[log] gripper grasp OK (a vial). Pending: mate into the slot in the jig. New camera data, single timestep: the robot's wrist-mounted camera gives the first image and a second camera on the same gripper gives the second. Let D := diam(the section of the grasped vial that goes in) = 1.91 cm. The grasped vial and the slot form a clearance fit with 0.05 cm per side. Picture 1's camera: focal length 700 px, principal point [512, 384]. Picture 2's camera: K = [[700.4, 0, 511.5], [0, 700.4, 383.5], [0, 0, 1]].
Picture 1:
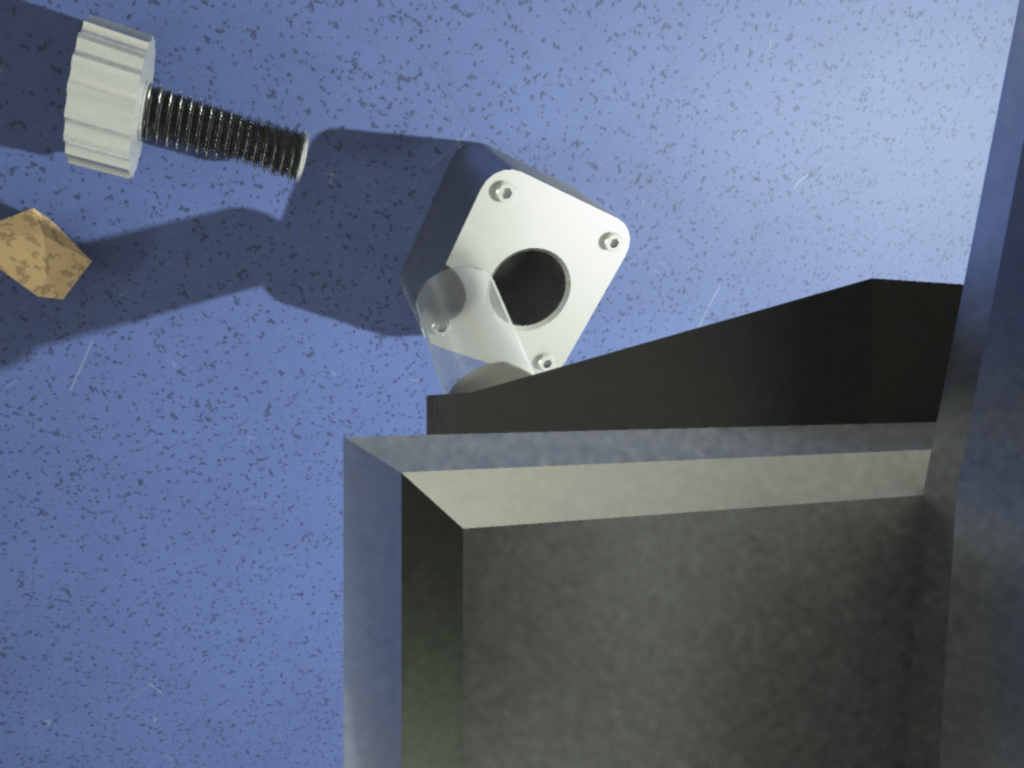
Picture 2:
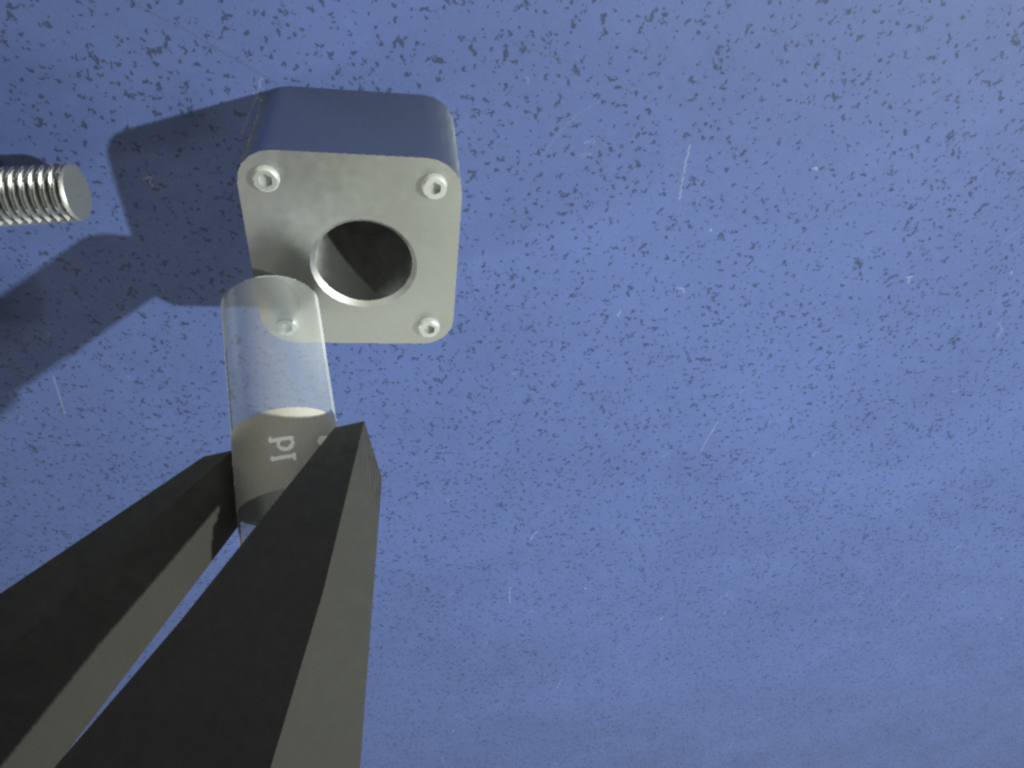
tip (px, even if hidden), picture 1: [455, 295]
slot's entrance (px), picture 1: [529, 290]
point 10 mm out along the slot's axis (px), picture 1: [542, 306]
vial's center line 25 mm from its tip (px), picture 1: [485, 374]
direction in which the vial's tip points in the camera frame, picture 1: [-0.30, -0.75, 0.59]
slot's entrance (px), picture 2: [364, 265]
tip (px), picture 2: [270, 301]
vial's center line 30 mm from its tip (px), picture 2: [285, 430]
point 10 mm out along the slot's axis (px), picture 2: [362, 294]
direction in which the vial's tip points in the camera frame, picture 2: [-0.25, -0.86, 0.44]
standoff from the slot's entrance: 5 mm
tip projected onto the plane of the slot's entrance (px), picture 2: [273, 287]
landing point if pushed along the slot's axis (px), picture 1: [450, 287]
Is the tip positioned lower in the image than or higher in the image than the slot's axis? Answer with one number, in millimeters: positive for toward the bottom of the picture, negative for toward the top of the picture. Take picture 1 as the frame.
-3
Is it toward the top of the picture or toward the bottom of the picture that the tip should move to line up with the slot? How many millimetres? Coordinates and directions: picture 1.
down, 3 mm
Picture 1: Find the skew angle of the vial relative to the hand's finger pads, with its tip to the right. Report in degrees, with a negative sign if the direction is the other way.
-5
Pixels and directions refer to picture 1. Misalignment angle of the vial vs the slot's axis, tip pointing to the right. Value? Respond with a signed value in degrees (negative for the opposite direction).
-1
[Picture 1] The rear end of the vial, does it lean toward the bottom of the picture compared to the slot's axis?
yes
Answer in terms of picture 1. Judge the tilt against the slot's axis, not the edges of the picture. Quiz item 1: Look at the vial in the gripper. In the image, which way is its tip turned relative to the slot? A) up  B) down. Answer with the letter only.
A
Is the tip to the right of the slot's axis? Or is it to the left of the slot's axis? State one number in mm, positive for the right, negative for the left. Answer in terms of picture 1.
-20
